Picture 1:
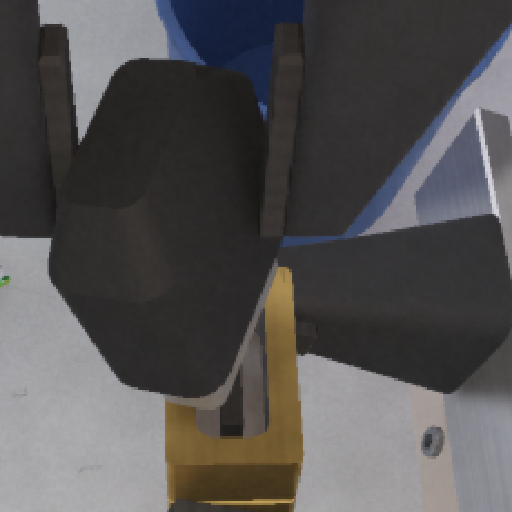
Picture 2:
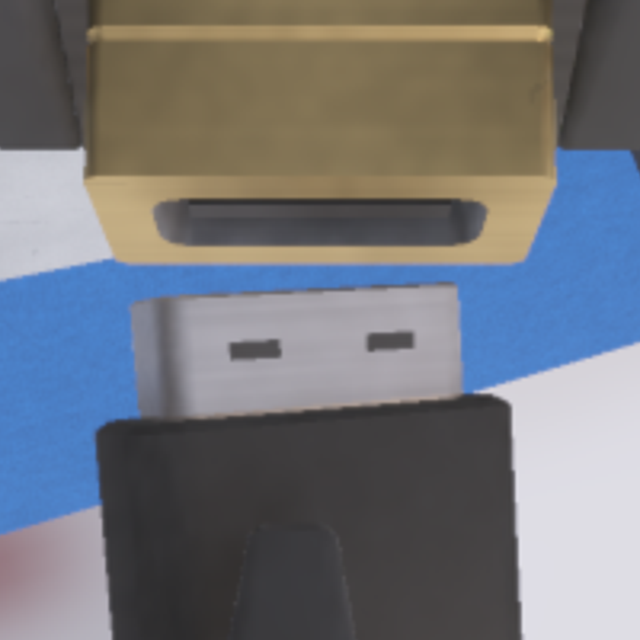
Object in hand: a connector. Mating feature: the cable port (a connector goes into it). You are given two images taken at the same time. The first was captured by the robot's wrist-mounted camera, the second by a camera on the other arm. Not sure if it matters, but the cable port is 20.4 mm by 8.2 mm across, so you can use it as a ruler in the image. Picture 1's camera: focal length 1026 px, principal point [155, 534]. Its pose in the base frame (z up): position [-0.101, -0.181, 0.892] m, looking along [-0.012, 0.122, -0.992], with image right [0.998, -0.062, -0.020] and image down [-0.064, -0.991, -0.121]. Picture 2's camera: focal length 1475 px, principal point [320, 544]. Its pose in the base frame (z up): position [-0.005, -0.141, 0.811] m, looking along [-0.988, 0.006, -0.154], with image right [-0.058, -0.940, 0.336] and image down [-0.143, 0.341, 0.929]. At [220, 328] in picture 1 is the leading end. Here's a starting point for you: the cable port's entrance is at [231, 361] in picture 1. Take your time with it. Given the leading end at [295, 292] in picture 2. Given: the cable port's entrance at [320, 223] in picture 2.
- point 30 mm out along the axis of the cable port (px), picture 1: [239, 157]
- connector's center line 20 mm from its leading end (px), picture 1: [167, 213]
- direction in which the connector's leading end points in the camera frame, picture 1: [0.31, 0.37, 0.88]
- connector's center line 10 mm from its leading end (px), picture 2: [306, 451]
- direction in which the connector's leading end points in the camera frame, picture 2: [-0.07, -0.99, -0.13]
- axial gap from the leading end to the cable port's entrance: 4 mm
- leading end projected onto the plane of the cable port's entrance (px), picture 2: [296, 230]
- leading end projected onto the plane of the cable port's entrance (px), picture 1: [220, 350]
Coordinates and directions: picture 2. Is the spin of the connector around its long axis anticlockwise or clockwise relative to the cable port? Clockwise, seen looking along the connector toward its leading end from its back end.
clockwise
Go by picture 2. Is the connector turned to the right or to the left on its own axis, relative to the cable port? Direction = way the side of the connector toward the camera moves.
right
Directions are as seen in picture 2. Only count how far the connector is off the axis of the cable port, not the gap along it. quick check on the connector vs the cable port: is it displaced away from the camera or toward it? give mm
away from the camera, 1 mm
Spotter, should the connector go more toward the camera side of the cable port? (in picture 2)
Yes
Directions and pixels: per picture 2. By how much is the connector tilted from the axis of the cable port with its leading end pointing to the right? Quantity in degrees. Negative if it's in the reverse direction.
-4
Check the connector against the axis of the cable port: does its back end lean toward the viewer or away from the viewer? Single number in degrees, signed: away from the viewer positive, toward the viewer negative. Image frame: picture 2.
16
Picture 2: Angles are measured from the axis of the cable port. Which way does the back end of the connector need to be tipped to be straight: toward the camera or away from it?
The back end needs to be tipped toward the camera.
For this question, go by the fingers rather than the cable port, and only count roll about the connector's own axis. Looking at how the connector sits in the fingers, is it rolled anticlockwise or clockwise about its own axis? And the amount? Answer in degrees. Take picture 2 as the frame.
22 degrees clockwise
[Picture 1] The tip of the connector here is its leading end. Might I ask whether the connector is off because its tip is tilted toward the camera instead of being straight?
No
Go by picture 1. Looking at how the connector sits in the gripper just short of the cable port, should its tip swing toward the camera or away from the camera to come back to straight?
Its tip should swing 5° toward the camera.
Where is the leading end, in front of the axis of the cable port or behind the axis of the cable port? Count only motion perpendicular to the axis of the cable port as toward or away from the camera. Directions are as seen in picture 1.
behind
